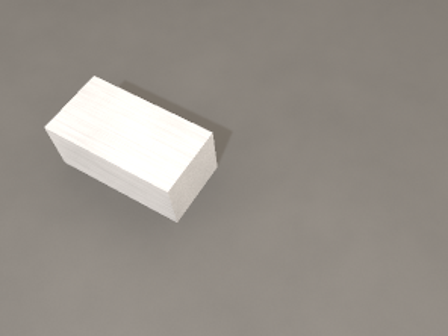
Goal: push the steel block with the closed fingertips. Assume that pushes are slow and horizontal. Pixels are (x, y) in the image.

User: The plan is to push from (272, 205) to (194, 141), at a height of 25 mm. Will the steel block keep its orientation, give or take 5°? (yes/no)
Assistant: no
